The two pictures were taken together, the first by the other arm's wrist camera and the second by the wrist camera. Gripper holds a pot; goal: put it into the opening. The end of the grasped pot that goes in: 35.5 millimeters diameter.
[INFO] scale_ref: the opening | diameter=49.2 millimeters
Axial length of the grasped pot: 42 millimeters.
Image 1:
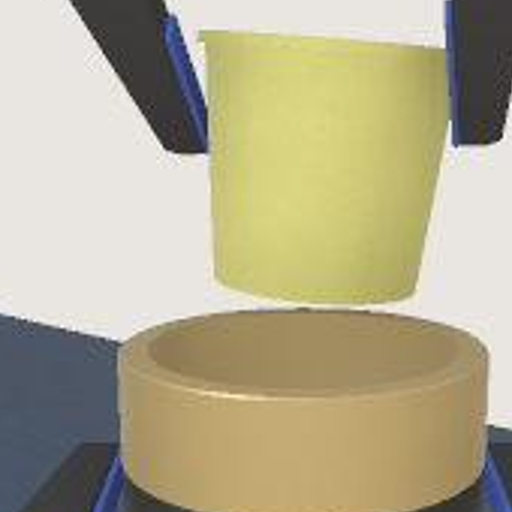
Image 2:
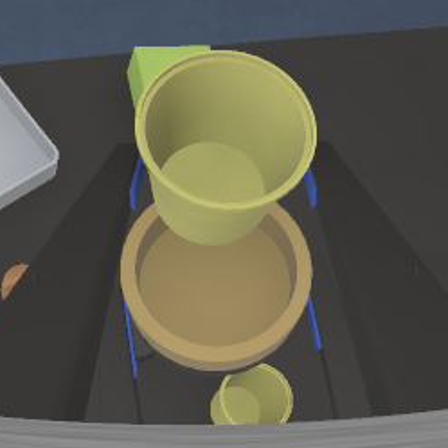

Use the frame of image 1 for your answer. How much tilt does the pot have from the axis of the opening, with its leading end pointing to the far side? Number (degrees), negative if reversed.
1
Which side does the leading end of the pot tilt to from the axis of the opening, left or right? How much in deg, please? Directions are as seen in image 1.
left, 4°
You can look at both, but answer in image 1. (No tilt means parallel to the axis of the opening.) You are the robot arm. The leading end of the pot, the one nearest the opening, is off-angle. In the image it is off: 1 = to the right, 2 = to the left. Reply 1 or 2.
2
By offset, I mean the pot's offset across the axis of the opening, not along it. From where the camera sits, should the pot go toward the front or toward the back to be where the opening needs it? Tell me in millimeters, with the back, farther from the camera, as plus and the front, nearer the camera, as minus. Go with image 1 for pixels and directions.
-23 mm
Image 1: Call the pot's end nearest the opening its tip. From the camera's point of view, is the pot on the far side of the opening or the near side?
The far side
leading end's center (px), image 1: x=314, y=282
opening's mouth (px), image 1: x=303, y=345
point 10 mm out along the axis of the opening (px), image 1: x=303, y=283
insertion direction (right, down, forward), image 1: [0.00, 0.98, 0.22]
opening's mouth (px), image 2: x=216, y=267
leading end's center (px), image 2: x=210, y=191
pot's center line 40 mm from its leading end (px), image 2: x=226, y=129
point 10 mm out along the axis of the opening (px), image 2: x=217, y=257
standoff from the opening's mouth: 0.006 m
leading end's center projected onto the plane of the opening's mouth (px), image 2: x=210, y=198
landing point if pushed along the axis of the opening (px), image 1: x=314, y=314
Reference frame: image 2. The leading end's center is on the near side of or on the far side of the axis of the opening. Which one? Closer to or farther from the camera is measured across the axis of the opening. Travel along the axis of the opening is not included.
far side
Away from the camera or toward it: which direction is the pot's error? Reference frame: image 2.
Away from the camera.
